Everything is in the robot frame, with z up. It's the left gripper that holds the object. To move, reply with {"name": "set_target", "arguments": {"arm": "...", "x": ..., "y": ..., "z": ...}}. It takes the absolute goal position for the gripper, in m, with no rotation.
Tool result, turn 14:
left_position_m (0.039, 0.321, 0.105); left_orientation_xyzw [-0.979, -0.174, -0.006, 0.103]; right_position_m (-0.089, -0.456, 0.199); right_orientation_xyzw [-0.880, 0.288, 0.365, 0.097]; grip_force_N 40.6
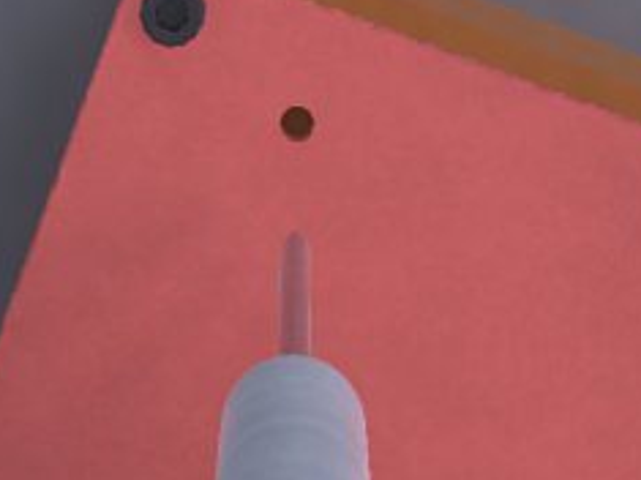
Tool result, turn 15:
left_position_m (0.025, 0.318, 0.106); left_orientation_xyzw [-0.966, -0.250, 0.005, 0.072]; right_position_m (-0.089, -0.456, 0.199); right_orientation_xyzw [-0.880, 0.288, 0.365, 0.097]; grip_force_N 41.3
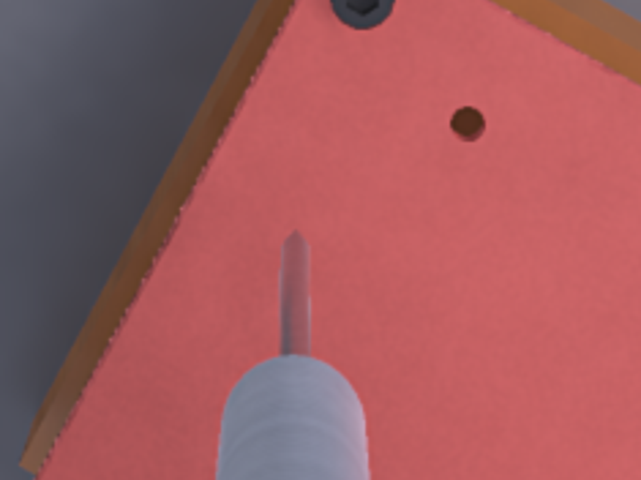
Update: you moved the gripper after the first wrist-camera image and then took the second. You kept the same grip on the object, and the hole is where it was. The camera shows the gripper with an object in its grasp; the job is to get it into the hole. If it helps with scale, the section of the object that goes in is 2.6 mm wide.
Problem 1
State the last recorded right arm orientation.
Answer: [-0.880, 0.288, 0.365, 0.097]
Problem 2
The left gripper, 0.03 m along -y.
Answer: {"name": "set_target", "arguments": {"arm": "left", "x": 0.025, "y": 0.288, "z": 0.106}}
